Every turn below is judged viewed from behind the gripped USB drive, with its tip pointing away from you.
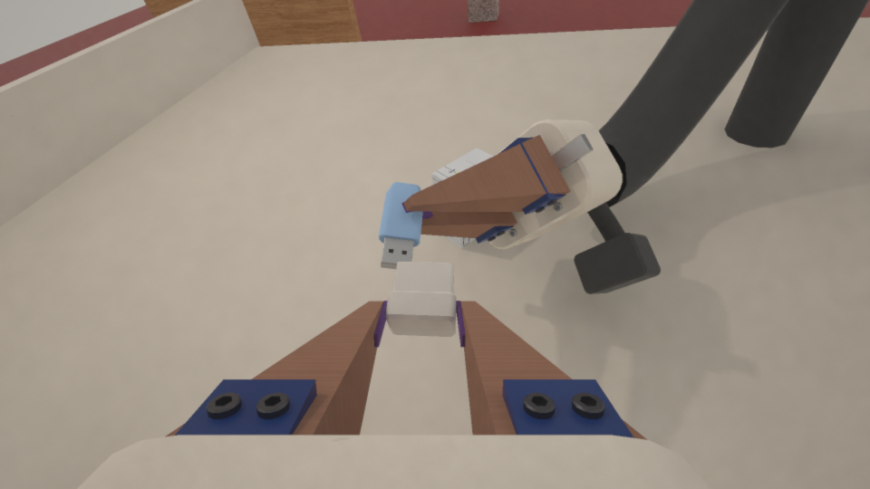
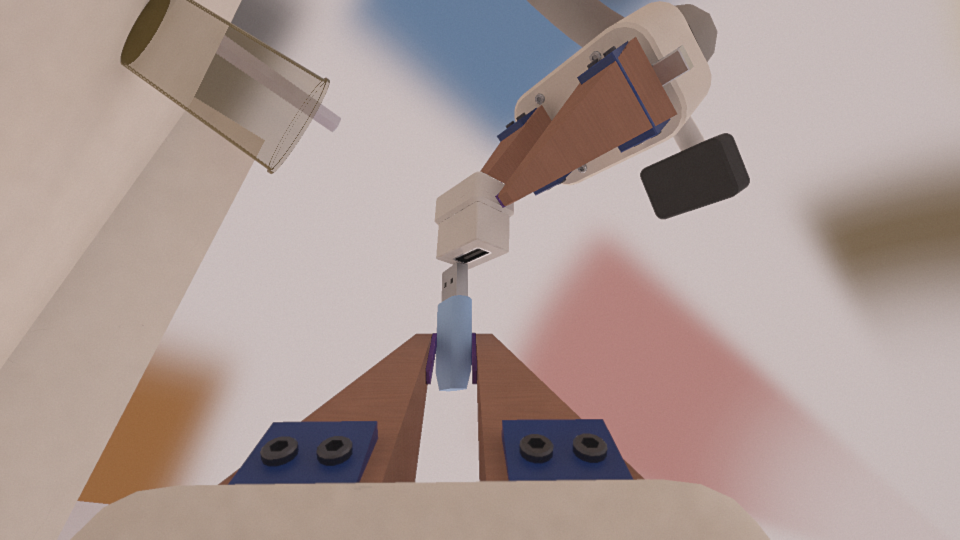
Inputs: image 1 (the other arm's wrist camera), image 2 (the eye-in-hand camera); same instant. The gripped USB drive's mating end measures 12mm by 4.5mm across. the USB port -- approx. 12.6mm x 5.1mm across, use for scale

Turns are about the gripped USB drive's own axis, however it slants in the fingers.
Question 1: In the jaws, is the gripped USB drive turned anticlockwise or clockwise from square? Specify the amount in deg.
Clockwise, 27°
